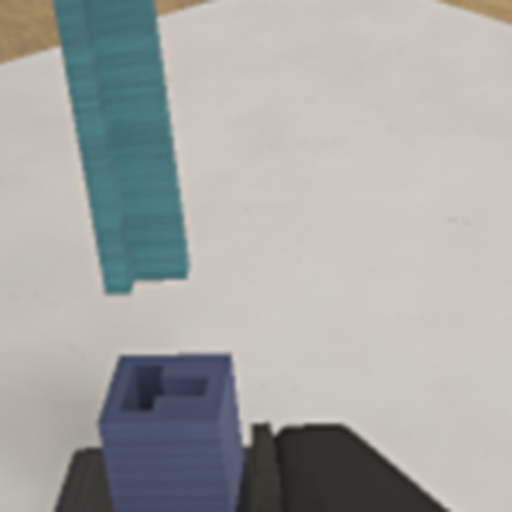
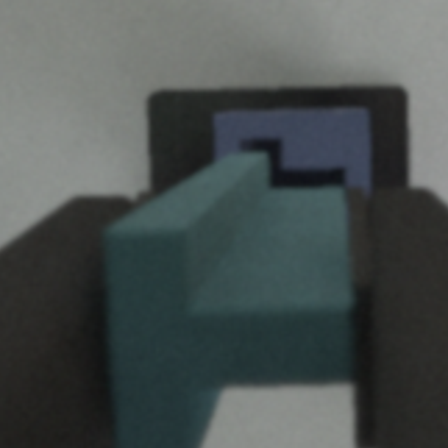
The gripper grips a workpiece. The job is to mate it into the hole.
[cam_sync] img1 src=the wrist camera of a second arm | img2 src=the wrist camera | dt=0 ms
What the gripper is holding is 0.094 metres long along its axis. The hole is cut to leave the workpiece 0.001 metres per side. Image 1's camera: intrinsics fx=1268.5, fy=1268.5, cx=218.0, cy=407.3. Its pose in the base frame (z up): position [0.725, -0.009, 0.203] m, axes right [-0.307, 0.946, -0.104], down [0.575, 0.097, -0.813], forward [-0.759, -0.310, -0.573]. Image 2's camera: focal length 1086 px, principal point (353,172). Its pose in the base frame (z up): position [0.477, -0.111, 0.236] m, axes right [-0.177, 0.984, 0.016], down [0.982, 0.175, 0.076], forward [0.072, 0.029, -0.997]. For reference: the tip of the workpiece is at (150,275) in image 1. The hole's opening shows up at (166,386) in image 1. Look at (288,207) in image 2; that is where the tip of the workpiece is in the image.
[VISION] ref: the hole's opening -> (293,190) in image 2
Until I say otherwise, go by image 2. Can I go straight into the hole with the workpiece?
Yes. It's lined up and straight, so slide it straight in.
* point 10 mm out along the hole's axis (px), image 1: (161,351)
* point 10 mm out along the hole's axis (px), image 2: (291,195)
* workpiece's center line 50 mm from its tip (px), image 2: (268,256)
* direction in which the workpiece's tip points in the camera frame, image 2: [-0.02, -0.08, 1.00]
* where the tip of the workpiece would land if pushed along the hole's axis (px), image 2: (295,190)
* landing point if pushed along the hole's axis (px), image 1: (167,386)
